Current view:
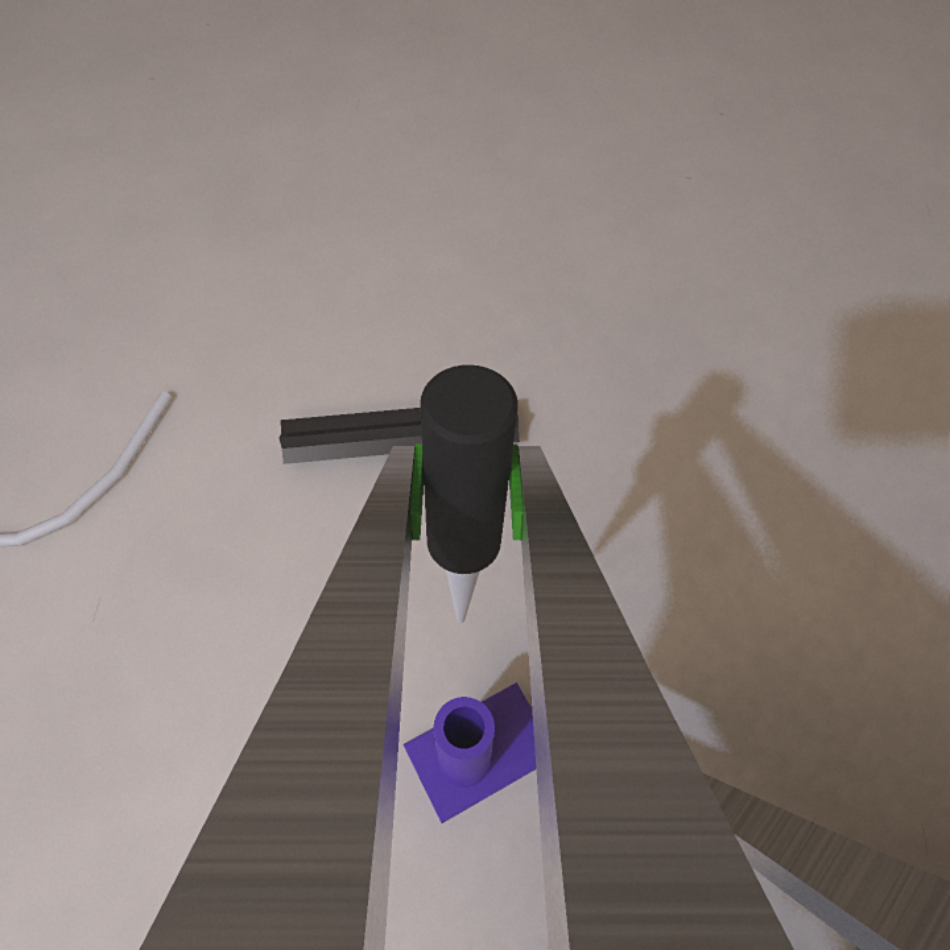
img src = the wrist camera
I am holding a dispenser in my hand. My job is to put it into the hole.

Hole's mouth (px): (464, 727)
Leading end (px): (460, 619)
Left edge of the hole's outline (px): (443, 727)
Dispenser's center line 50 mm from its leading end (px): (464, 532)
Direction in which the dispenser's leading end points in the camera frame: [-0.02, 0.52, 0.86]
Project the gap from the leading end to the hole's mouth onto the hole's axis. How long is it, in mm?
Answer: Can't tell exactly when looking along the axis: about 42 to 70 mm. A side view would settle it.
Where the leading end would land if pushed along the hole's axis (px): (461, 677)
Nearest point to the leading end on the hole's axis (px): (463, 678)
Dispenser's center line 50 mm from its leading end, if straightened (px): (459, 538)
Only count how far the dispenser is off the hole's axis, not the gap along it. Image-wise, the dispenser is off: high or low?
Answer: High
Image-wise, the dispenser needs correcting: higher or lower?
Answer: Lower
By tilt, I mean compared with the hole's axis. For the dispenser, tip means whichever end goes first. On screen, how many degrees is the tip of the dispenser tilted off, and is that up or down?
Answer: 2°, down
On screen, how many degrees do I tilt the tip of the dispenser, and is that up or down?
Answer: 2°, up
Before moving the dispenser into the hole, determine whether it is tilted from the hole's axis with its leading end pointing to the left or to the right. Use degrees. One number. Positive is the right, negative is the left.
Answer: -1
